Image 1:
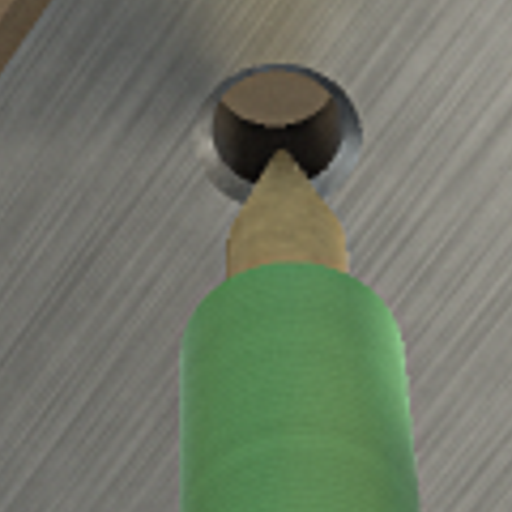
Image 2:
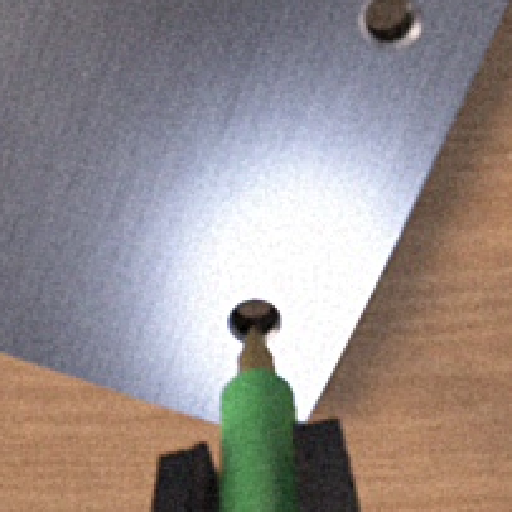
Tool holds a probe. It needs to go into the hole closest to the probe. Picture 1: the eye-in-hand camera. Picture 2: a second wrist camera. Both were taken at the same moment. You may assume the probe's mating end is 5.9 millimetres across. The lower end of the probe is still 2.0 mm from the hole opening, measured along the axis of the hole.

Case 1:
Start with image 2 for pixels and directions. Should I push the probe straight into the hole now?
Yes. It's lined up and straight, so push it straight in.
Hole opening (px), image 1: x=277, y=138
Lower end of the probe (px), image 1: x=281, y=157
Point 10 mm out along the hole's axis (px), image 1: x=281, y=236
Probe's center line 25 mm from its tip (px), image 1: x=295, y=433
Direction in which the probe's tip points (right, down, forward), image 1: [0.03, -0.36, 0.93]
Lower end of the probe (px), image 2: x=254, y=329
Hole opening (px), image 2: x=254, y=322
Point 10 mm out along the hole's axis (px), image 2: x=256, y=357
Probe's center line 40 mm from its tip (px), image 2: x=262, y=497
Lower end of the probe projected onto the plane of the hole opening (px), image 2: x=253, y=322
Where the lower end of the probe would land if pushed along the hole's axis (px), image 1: x=281, y=138
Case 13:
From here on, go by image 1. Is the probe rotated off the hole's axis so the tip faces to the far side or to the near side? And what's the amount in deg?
0°
